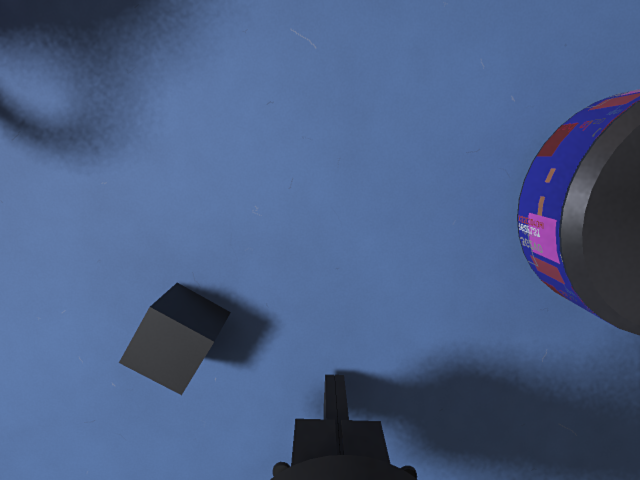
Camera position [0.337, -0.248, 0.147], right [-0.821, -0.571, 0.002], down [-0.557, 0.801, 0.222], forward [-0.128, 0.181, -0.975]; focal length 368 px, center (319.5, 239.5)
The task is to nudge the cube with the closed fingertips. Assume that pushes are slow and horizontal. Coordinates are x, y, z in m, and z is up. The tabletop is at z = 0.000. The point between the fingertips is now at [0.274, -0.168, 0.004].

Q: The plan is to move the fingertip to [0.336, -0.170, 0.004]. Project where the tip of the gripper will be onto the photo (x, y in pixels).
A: [214, 314]

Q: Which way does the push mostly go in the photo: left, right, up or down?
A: left

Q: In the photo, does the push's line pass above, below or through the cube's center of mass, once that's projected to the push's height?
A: Above it

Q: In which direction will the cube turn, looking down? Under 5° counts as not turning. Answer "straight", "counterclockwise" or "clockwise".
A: counterclockwise
